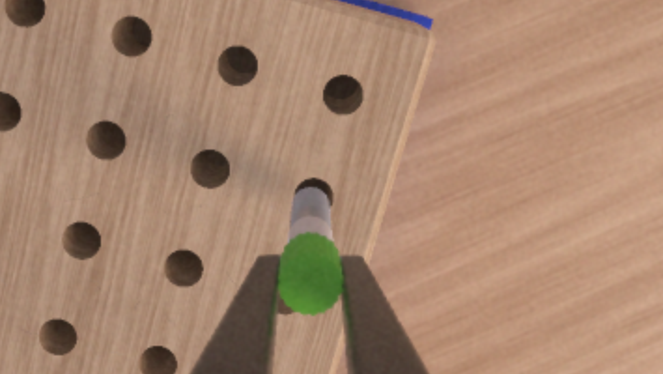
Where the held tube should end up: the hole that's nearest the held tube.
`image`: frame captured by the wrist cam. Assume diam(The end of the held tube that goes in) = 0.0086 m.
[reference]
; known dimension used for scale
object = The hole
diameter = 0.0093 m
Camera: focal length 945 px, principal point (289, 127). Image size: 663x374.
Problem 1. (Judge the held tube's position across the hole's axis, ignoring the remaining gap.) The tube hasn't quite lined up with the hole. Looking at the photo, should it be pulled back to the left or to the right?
It should be pulled back to the right.
